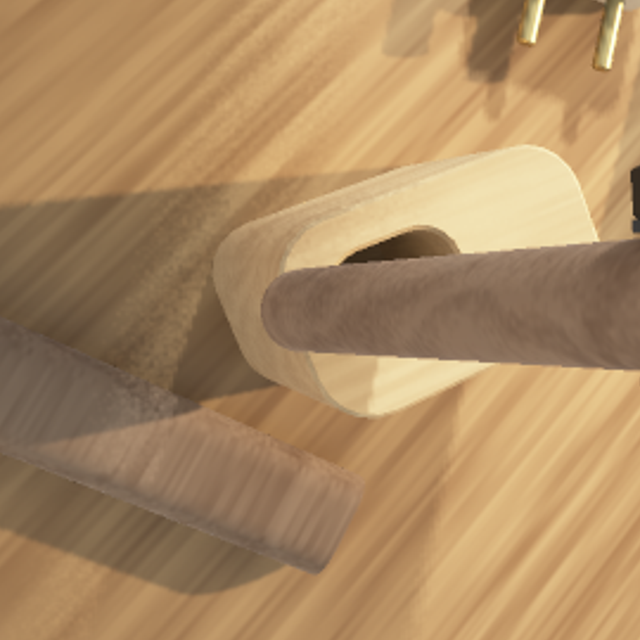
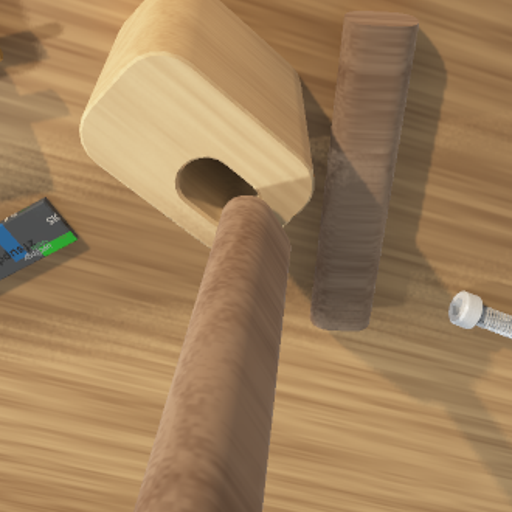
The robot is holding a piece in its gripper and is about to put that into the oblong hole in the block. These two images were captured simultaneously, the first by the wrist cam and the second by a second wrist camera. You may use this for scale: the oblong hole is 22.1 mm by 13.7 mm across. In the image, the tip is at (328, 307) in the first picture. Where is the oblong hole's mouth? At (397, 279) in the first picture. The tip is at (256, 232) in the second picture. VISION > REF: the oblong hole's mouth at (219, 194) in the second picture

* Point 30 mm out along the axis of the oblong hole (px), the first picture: (460, 284)
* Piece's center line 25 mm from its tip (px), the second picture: (245, 286)
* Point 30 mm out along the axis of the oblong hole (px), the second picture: (214, 266)
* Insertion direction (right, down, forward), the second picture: [0.00, -0.52, 0.86]
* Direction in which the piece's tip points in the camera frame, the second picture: [0.10, -0.43, 0.90]
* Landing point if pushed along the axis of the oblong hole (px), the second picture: (256, 225)
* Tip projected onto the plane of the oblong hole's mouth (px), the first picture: (323, 306)
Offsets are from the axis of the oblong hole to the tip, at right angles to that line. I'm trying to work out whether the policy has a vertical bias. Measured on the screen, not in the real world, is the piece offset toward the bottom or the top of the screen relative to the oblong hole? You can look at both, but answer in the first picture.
Bottom
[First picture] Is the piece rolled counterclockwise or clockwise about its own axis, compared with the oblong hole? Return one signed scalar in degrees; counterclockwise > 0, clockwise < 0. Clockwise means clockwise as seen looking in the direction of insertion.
-17.3
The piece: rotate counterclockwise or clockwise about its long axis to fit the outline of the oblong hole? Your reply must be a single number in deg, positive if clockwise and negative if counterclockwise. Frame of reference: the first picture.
-17.3
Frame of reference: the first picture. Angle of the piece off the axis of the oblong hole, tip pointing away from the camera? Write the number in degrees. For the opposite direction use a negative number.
-6.9
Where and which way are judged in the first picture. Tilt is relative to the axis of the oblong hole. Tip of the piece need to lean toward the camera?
No
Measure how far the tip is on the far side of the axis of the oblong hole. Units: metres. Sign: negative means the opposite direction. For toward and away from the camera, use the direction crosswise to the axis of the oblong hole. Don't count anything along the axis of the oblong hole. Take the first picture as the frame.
-0.0114
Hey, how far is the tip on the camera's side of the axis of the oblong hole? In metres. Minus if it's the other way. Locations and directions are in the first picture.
0.0114
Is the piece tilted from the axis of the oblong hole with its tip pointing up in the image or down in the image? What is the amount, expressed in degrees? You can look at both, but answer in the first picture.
3.7° down
